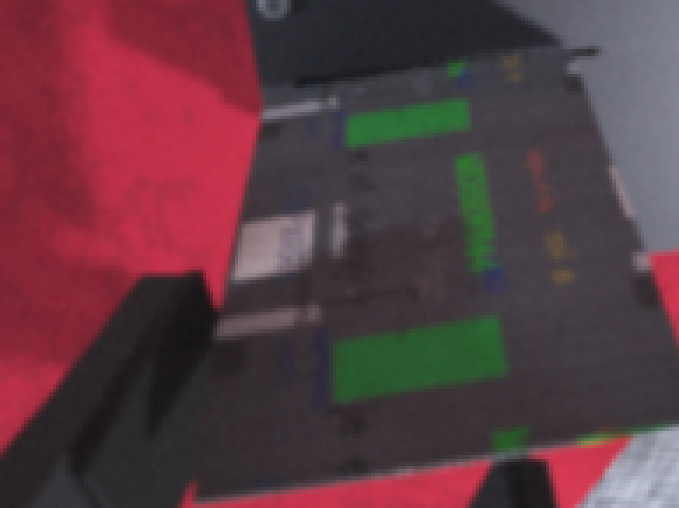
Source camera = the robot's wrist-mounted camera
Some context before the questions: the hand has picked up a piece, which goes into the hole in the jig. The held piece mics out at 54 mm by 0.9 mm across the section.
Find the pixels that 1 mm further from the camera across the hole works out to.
5.2
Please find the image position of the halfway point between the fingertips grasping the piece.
(445, 322)
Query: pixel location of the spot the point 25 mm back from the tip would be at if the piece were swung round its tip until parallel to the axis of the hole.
(417, 134)
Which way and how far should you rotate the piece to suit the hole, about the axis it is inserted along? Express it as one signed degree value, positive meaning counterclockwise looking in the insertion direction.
-2°
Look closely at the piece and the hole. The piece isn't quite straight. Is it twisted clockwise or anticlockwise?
anticlockwise
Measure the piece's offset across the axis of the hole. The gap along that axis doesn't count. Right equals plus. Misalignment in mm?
-5.0 mm
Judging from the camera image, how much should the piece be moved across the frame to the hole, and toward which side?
5.0 mm toward the right
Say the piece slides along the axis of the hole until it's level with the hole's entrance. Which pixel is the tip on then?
(417, 67)
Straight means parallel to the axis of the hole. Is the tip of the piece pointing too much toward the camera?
Yes
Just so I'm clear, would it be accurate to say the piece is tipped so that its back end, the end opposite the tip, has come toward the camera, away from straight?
No
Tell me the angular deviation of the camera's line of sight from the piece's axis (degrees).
27°
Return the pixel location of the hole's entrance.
(445, 65)
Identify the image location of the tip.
(417, 70)
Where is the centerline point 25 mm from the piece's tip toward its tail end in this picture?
(420, 144)
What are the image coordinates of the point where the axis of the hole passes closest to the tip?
(445, 68)
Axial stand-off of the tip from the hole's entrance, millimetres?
1.4 mm
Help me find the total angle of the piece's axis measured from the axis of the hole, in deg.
4°
